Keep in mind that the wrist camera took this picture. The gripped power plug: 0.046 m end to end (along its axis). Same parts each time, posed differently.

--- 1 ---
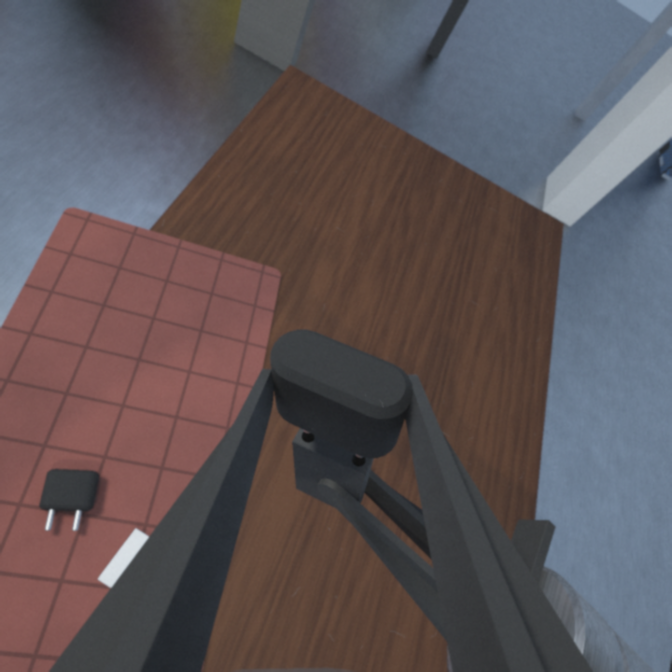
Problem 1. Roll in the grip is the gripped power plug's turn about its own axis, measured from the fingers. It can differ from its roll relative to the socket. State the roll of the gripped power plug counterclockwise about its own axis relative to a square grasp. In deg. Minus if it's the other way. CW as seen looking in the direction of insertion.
-23

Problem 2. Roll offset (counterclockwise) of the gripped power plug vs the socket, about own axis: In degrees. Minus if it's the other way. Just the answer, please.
0

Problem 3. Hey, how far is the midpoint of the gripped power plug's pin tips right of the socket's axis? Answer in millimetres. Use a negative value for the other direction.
0.1

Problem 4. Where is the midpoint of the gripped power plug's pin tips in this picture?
[334, 439]

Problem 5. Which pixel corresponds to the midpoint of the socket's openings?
[333, 447]

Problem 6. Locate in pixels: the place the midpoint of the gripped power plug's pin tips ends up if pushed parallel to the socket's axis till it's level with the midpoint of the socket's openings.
[333, 447]

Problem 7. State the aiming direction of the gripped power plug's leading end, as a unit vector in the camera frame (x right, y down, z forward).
[-0.04, 0.58, 0.82]

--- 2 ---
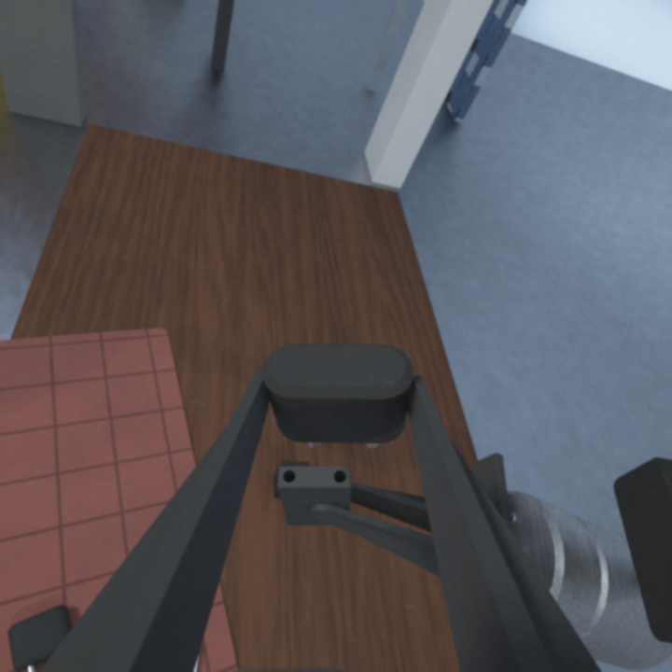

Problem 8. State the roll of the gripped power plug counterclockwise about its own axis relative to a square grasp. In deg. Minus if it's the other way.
0

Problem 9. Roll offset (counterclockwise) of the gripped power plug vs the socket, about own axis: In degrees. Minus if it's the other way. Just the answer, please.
-2

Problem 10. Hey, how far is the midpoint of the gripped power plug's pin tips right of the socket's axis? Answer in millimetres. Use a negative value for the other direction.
10.4

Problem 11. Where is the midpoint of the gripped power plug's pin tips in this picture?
[342, 442]

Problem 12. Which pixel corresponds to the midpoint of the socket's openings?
[314, 476]

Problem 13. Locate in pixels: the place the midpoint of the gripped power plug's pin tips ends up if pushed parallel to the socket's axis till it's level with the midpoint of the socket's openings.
[342, 474]

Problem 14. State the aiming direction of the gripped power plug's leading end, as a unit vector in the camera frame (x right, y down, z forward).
[0.04, 0.60, 0.80]

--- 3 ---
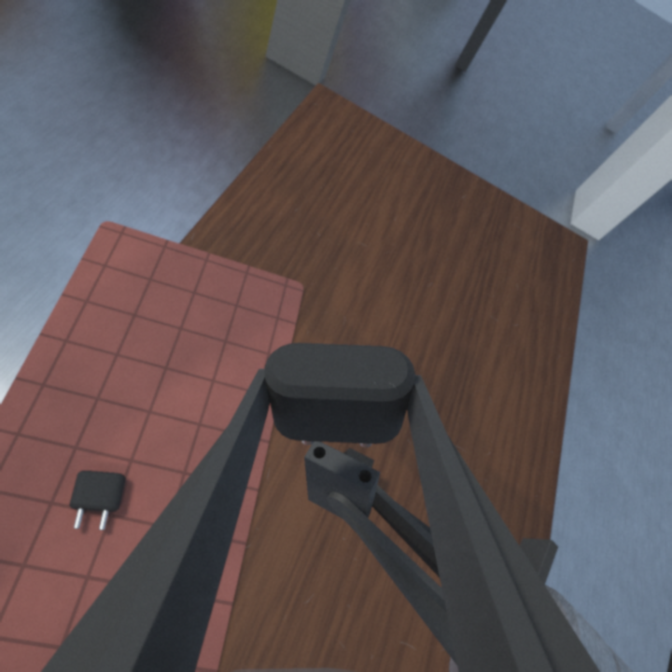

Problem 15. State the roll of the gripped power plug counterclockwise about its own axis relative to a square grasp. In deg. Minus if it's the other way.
0

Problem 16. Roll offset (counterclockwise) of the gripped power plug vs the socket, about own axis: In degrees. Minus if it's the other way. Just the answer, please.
26

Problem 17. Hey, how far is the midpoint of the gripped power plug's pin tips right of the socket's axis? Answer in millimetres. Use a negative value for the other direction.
-2.1

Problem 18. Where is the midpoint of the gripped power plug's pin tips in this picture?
[337, 440]

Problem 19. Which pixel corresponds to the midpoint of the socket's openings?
[341, 464]

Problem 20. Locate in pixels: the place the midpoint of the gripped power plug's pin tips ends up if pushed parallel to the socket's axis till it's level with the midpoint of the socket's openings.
[336, 466]

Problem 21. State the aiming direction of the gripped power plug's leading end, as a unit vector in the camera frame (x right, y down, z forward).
[-0.01, 0.59, 0.81]
